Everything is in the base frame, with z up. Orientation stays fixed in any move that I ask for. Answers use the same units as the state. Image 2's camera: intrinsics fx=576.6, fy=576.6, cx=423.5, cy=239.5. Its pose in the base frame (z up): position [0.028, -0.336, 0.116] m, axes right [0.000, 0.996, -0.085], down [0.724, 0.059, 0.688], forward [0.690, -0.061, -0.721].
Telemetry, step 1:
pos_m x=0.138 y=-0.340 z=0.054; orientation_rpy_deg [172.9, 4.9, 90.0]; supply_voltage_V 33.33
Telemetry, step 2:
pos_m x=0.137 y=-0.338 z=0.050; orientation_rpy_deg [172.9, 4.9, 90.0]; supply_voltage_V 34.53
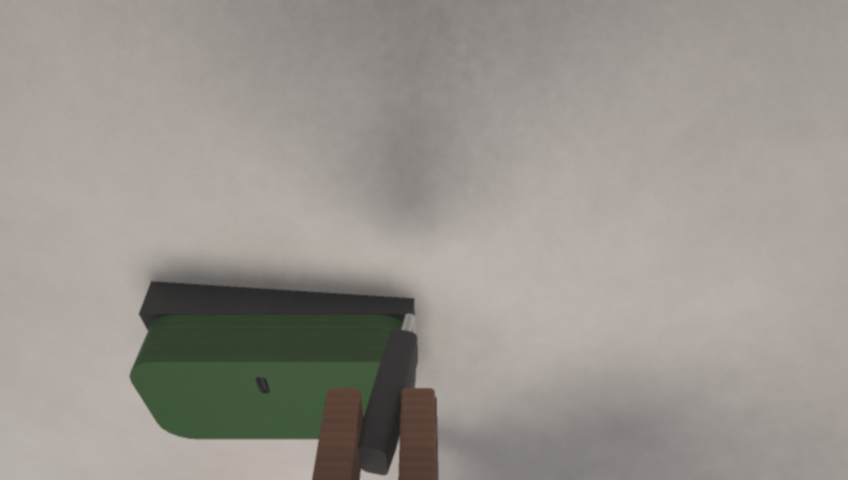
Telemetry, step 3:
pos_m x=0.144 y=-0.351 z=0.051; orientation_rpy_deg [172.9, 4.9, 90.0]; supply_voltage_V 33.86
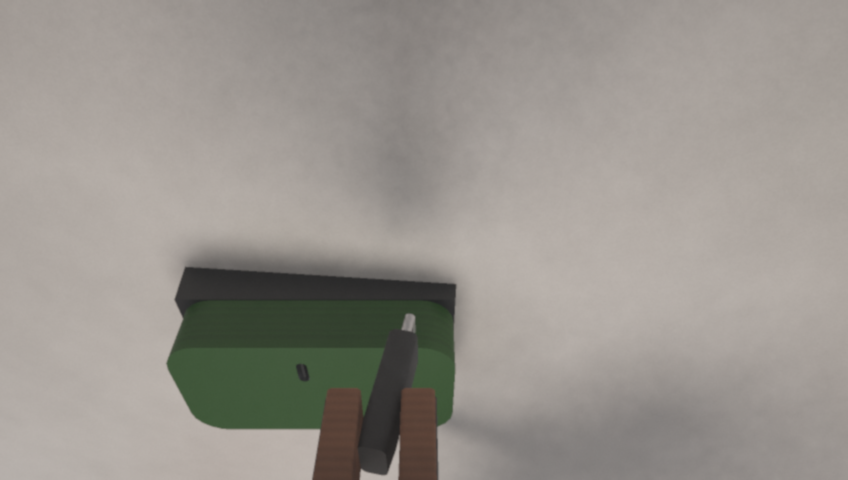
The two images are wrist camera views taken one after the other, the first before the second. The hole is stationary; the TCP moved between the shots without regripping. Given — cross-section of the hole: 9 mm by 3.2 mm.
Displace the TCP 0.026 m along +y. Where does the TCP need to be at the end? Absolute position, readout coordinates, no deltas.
x=0.144 y=-0.325 z=0.051
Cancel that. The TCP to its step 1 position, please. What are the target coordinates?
x=0.138 y=-0.340 z=0.054
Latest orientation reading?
[172.9, 4.9, 90.0]
